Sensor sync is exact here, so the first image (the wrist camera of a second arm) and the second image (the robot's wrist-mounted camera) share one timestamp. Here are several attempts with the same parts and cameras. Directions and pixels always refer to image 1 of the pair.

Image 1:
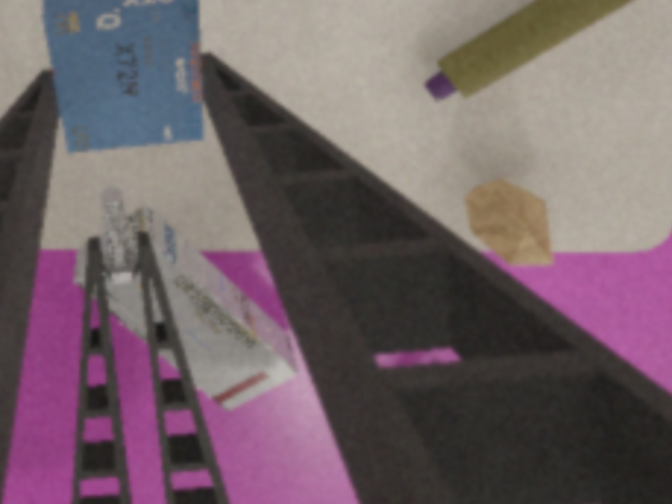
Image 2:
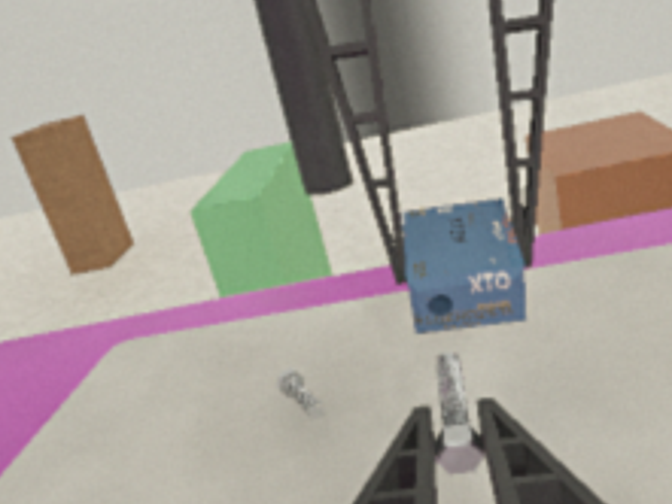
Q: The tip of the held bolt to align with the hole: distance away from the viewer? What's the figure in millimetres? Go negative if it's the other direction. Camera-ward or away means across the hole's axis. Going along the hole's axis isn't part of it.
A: 0.0
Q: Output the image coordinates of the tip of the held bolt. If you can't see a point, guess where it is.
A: (111, 195)

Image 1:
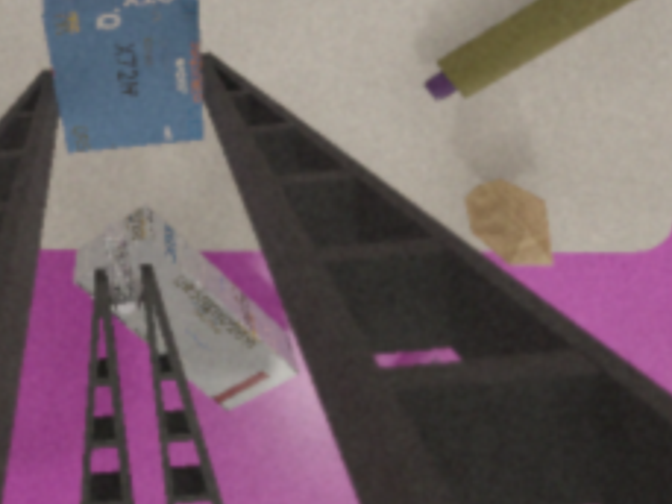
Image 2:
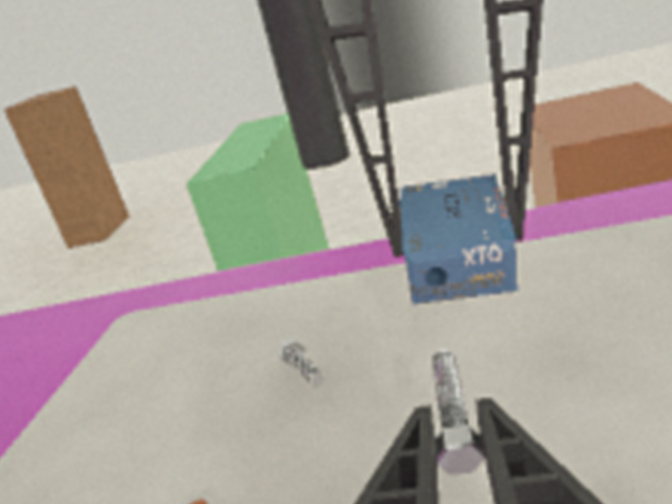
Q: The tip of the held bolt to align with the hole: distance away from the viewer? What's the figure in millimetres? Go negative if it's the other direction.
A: 1.2
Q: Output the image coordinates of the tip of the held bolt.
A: (113, 230)

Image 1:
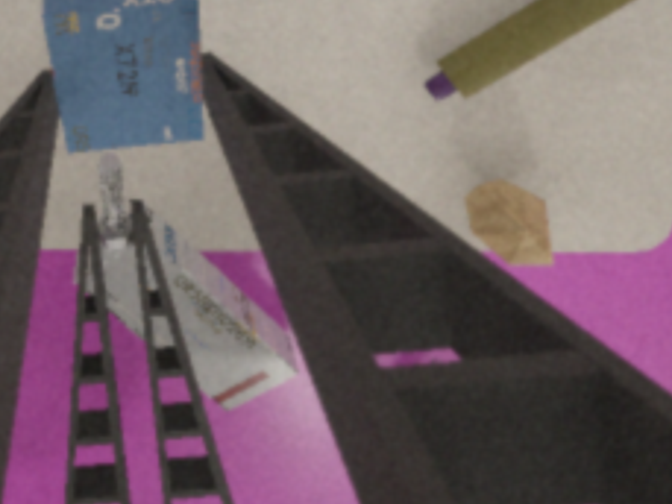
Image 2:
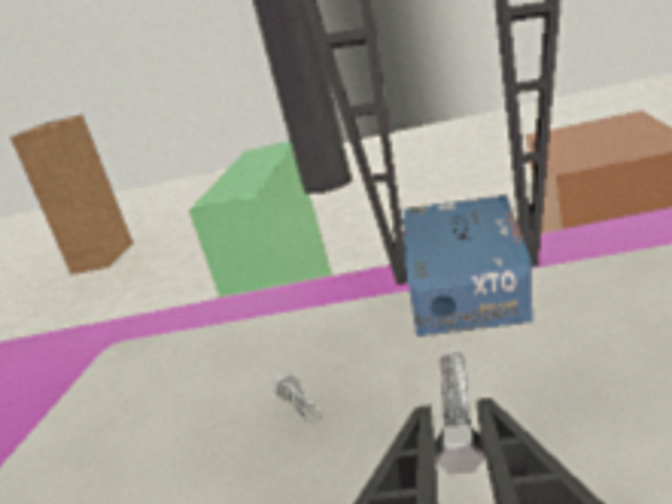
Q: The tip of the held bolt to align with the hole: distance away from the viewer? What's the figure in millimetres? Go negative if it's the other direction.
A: -4.5
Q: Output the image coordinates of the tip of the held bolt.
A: (109, 160)

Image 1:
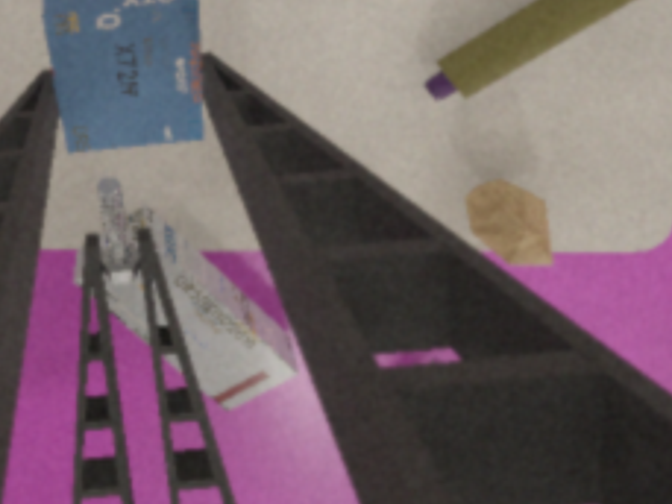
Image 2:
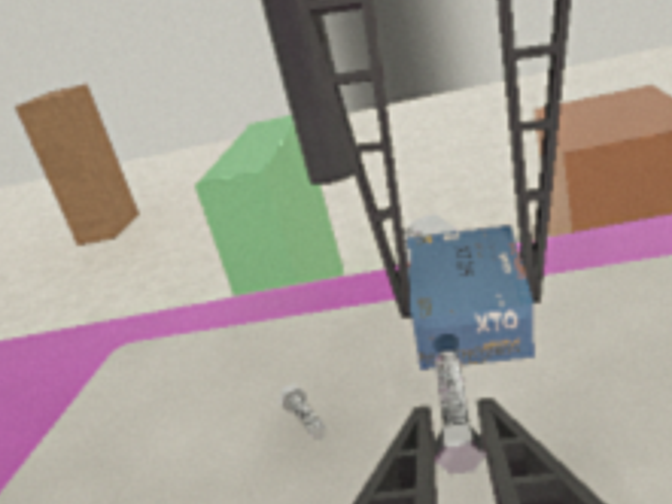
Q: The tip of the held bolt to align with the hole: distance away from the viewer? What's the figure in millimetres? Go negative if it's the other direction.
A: 5.5
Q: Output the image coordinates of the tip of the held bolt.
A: (108, 185)
